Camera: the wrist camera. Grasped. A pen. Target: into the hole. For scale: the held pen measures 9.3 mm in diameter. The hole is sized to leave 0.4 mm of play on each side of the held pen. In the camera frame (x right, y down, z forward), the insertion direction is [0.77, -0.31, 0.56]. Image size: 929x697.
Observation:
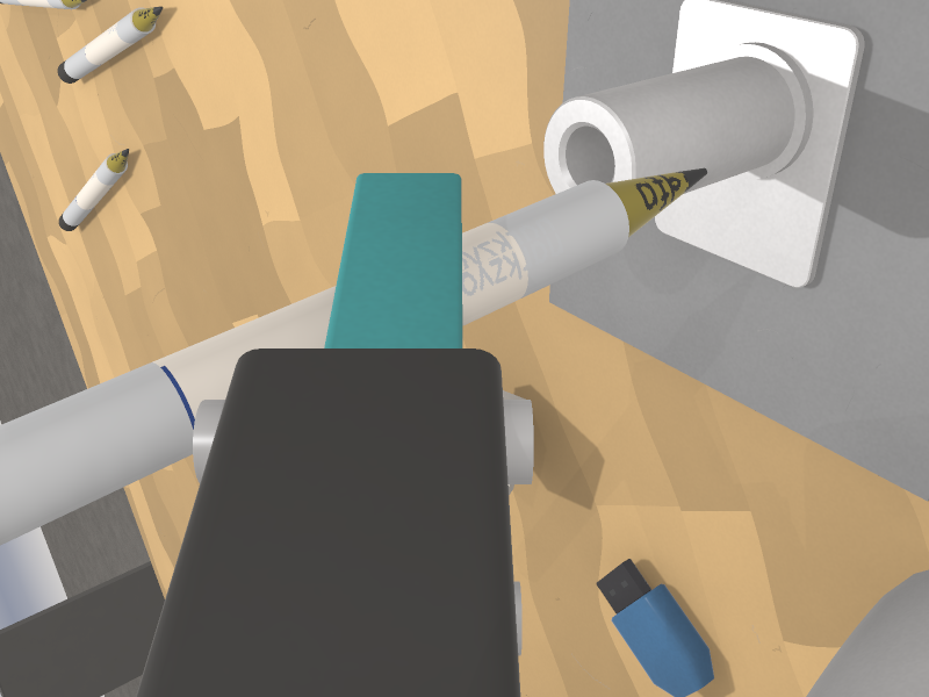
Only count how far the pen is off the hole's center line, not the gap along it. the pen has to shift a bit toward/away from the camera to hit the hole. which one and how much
away, 23 mm

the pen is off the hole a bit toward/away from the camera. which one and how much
toward, 23 mm

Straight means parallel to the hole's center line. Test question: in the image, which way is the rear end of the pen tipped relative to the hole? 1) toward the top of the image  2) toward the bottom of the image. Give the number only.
2

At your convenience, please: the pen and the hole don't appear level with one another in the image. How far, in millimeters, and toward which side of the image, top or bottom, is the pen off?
Toward the bottom, 6 mm

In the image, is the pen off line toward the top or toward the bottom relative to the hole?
Toward the bottom

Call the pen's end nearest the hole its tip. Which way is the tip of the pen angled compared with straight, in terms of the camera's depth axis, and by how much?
Toward the camera, 4°

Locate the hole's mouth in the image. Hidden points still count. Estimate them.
(585, 161)

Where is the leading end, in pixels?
(704, 171)

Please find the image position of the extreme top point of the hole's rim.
(576, 128)

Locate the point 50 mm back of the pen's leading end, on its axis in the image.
(387, 312)

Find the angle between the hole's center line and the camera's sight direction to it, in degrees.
46 degrees

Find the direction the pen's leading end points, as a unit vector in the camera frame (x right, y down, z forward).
[0.78, -0.38, 0.49]

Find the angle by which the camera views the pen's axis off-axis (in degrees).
44 degrees

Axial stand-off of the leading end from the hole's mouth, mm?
3 mm

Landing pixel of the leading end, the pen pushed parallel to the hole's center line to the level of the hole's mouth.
(718, 166)

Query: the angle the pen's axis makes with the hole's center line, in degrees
6 degrees
